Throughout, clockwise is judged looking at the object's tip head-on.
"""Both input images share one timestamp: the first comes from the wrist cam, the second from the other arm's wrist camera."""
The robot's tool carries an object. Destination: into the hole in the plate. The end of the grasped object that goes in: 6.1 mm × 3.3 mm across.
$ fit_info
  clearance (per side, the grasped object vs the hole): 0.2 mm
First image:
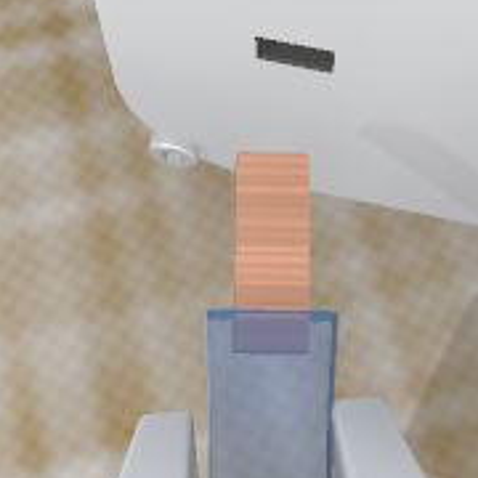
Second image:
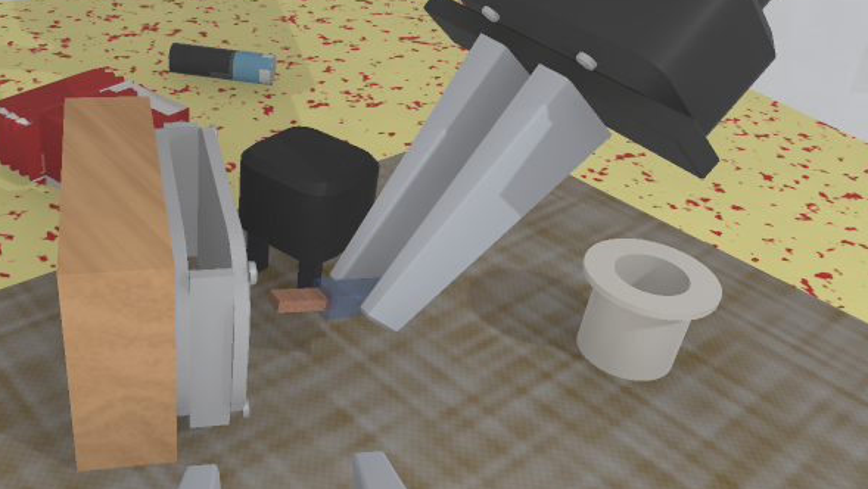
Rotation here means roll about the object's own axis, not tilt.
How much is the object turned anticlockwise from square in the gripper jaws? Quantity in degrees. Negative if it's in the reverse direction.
4

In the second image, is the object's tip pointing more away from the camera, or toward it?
Toward
